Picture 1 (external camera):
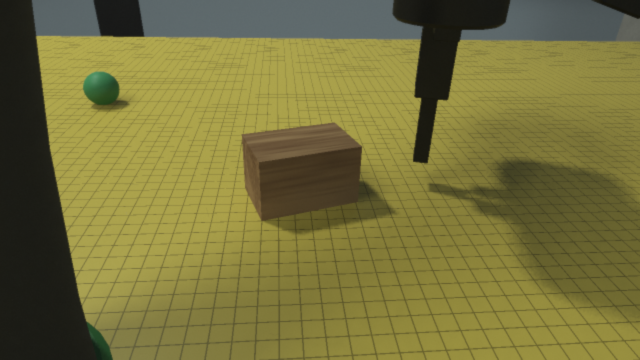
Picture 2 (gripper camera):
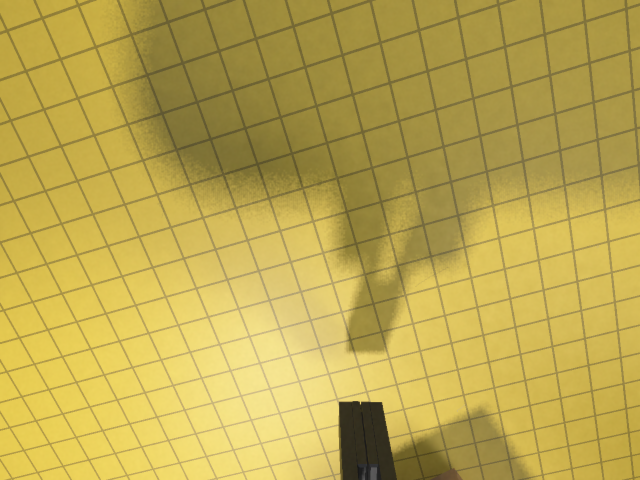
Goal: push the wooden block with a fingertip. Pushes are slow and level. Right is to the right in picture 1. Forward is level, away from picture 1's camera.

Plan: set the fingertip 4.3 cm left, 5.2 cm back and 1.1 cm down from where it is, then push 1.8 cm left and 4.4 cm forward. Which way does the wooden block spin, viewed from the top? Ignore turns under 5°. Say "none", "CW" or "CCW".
CCW
